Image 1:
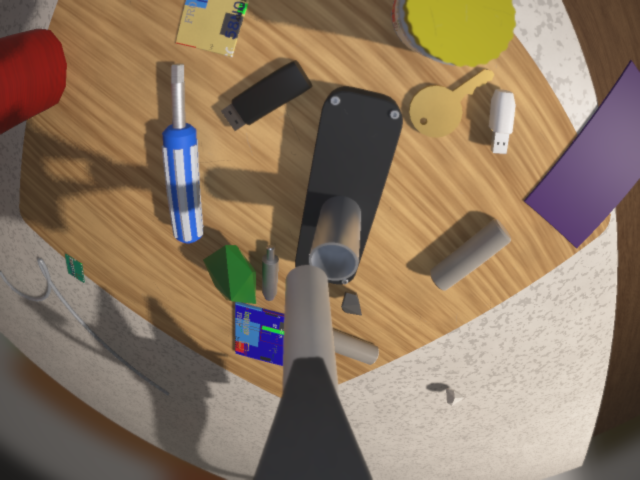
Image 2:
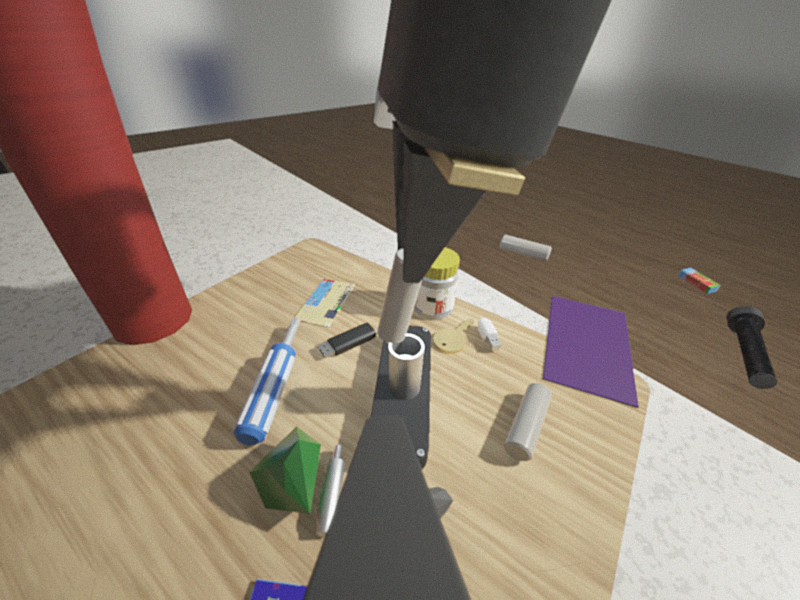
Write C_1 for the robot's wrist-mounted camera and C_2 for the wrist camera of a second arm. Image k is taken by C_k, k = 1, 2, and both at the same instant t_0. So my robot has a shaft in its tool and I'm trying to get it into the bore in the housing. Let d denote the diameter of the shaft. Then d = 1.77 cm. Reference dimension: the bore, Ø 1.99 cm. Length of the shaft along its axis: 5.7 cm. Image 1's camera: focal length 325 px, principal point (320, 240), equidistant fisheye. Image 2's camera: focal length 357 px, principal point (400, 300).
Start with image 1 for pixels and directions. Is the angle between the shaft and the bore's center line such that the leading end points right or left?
left
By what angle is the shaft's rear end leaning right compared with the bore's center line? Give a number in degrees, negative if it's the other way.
10
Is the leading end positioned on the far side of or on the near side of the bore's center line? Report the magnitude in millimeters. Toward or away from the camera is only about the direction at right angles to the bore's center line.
far side, 2.2 mm
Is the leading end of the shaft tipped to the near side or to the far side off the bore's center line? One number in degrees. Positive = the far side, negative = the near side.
2
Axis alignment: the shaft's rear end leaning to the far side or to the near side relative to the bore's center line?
near side
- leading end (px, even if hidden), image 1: (306, 278)
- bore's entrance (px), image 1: (333, 262)
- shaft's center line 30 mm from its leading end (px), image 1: (308, 334)
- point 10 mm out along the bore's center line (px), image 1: (331, 277)
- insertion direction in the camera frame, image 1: [0.13, -0.59, 0.79]
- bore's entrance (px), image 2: (406, 346)
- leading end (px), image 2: (390, 334)
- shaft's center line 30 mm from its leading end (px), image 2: (400, 296)
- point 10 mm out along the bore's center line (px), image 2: (407, 334)
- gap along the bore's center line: 11.4 mm
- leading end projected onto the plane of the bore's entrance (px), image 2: (390, 347)
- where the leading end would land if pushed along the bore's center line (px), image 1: (310, 261)
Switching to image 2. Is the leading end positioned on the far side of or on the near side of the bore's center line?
near side
